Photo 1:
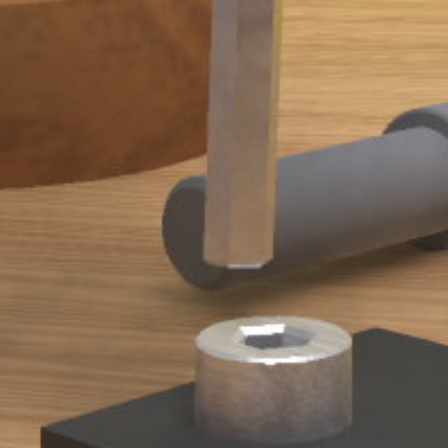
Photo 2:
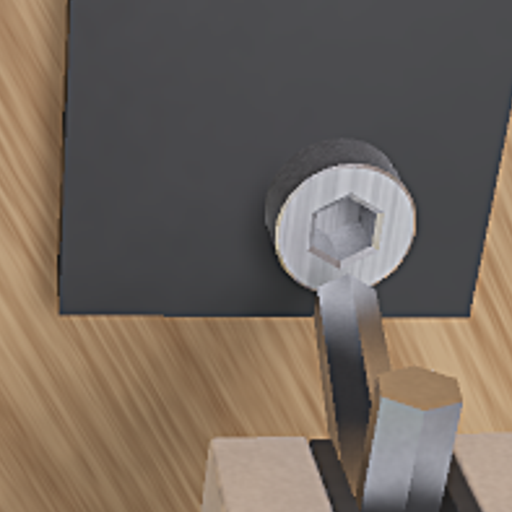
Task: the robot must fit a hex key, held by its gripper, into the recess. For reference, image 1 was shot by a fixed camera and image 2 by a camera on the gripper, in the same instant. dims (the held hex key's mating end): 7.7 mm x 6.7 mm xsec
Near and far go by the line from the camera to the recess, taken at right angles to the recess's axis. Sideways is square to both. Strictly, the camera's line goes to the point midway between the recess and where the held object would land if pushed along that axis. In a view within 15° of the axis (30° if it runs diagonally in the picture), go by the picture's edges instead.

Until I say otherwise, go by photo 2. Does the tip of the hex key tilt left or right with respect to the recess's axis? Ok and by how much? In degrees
6° right

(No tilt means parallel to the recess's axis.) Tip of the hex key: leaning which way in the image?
Right

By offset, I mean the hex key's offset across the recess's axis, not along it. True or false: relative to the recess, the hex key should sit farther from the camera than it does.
False

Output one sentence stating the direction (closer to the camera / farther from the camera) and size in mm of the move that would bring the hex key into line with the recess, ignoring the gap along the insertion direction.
Move it 4.9 mm closer to the camera.

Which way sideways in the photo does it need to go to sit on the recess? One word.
right
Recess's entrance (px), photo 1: (273, 336)
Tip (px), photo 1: (237, 263)
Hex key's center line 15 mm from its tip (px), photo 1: (243, 125)
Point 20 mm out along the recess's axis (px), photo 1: (272, 154)
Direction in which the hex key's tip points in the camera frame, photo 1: [-0.01, 0.98, 0.21]
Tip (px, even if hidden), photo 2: (344, 301)
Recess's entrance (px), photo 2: (345, 231)
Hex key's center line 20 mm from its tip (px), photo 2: (357, 384)
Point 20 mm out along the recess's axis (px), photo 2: (378, 301)
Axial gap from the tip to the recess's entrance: 7.0 mm
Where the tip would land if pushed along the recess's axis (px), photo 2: (333, 277)
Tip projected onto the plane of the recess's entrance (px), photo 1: (238, 324)

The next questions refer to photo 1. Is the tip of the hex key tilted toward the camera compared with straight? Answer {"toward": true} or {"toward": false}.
{"toward": true}

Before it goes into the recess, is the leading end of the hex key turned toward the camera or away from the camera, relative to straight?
toward
